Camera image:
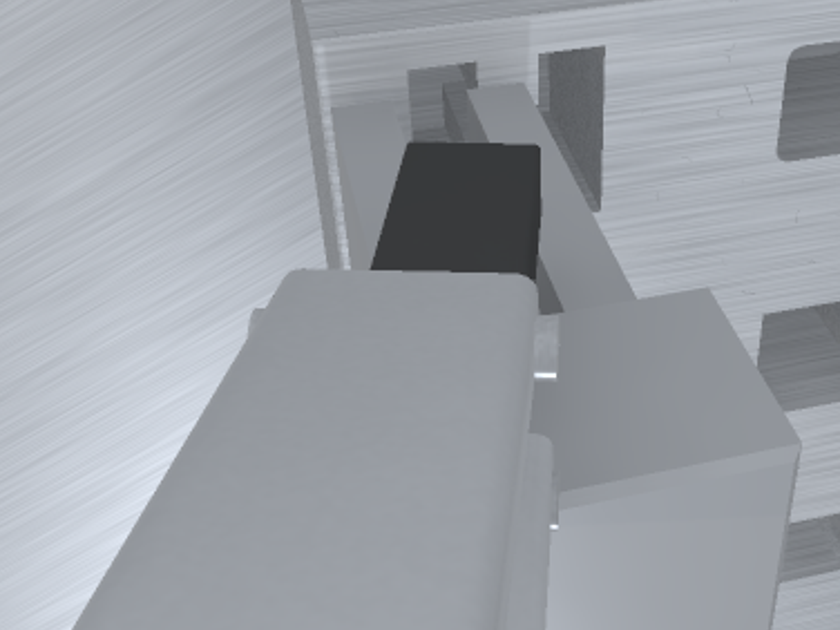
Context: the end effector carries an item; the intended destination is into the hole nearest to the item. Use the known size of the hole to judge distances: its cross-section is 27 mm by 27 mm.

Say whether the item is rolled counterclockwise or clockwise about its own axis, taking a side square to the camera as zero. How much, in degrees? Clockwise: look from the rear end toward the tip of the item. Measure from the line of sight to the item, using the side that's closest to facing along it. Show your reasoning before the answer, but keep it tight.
Across its tip, its midline runs from (348, 185) to (514, 160)
Square to the camera, that would run from (352, 201) to (512, 144)
So it's rolled about 13° clockwise
=> clockwise, 13 degrees
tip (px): (432, 172)
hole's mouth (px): (510, 145)
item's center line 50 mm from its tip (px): (521, 417)
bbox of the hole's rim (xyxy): [408, 49, 604, 233]
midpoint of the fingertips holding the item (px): (482, 348)
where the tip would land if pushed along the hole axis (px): (429, 164)
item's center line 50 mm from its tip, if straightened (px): (517, 417)
